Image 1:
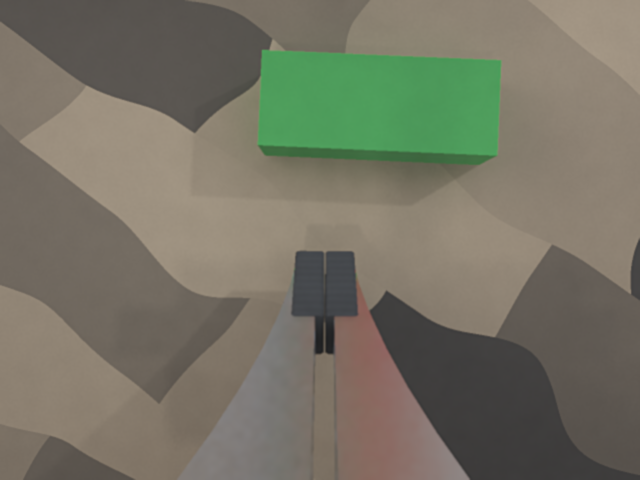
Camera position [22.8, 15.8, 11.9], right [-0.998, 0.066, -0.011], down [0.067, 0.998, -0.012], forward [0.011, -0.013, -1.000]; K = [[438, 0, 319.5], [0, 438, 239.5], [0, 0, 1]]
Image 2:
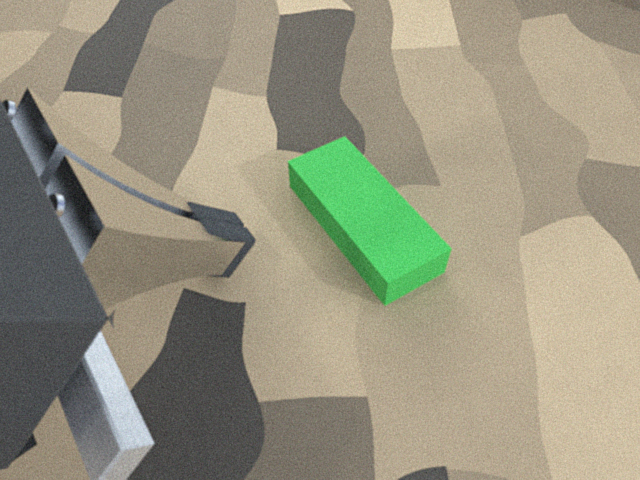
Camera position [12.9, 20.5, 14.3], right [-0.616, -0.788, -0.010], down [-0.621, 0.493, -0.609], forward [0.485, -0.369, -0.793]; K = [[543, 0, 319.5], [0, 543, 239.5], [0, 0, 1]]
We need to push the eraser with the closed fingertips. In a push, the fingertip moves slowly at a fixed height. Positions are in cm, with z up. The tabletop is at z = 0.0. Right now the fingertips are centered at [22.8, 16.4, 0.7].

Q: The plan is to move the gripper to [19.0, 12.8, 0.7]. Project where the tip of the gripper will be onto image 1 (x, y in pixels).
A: [463, 119]

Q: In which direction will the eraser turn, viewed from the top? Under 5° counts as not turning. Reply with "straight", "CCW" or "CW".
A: CCW
